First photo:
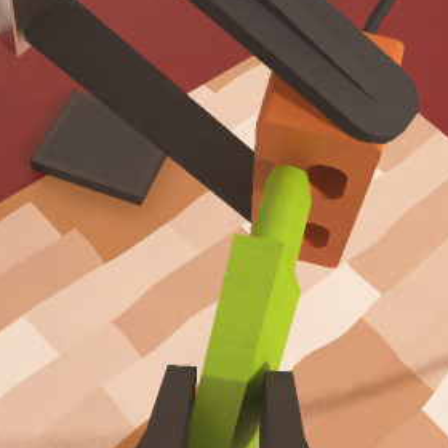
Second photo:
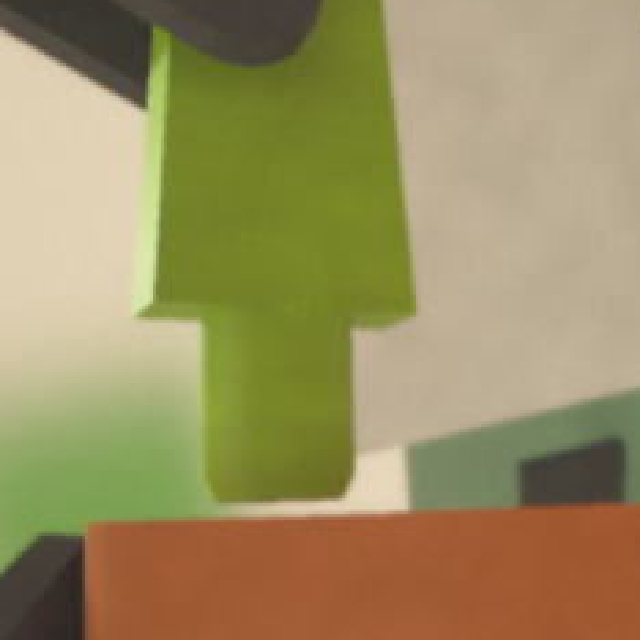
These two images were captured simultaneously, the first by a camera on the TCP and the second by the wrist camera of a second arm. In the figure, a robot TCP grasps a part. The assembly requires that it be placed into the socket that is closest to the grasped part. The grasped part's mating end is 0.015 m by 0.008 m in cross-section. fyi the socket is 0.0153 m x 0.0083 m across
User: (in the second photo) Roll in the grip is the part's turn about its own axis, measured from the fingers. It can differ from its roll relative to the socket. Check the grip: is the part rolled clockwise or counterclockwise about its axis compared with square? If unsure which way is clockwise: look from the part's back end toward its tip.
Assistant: counterclockwise

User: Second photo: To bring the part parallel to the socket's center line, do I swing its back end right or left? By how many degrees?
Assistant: 0 degrees

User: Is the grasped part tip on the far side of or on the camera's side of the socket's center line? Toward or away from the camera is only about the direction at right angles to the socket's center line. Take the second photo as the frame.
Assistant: camera's side

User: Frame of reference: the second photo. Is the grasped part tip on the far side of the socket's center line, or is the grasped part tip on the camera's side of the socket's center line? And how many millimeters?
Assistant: camera's side, 6.5 mm

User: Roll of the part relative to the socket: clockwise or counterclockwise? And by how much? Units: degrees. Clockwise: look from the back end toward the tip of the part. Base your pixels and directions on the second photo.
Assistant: counterclockwise, 11 degrees
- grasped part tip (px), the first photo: [292, 180]
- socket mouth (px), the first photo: [324, 183]
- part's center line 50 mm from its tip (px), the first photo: [225, 434]
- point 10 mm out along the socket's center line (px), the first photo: [313, 228]
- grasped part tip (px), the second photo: [280, 500]
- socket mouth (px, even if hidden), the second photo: [285, 521]
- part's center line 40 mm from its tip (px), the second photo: [273, 101]
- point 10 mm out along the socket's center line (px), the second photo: [283, 422]
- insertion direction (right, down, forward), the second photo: [0.05, 0.99, -0.14]
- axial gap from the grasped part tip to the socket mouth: 1.8 mm
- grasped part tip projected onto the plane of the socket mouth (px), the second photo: [280, 519]
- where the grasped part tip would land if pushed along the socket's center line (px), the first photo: [294, 172]
